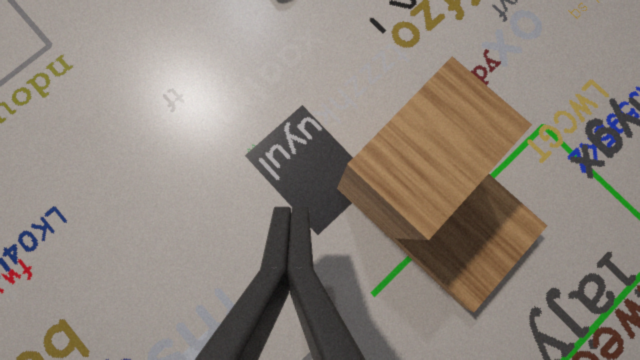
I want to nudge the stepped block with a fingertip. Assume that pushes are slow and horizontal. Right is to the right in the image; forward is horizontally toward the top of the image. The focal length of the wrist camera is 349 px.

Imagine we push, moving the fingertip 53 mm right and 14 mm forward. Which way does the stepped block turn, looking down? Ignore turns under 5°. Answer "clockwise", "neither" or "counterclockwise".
neither

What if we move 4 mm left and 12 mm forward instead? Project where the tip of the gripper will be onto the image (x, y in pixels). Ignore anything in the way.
(281, 190)

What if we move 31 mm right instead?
(372, 221)
